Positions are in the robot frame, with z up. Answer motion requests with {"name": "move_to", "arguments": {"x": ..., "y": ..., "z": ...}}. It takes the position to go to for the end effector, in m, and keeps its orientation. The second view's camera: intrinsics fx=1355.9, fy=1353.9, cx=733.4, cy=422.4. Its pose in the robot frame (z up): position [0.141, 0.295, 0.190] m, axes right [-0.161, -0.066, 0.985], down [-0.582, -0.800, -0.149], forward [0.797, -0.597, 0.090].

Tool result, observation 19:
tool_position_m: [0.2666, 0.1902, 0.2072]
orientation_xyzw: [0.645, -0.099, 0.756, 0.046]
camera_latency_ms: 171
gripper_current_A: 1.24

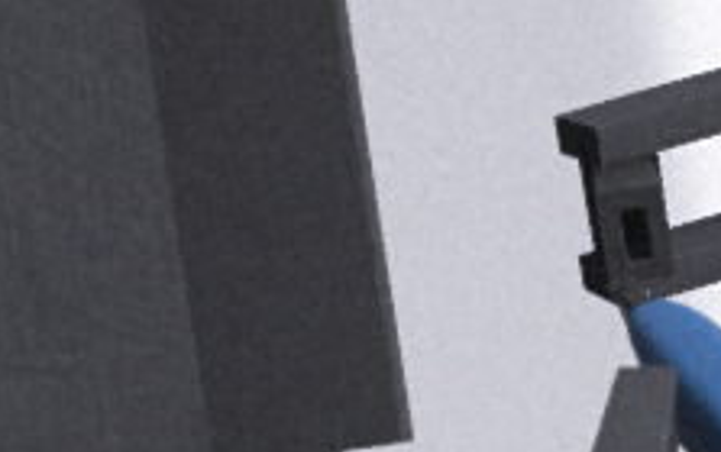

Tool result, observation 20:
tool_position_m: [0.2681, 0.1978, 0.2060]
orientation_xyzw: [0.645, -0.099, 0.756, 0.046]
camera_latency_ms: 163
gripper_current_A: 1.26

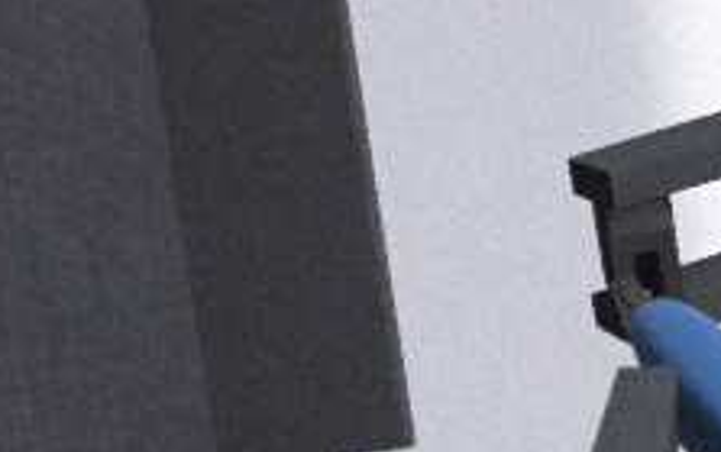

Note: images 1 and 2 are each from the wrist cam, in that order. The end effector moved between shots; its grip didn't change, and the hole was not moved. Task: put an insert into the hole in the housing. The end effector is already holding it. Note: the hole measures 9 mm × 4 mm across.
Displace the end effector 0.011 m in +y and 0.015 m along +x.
{"name": "move_to", "arguments": {"x": 0.2831, "y": 0.2088, "z": 0.2060}}

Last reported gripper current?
1.26 A
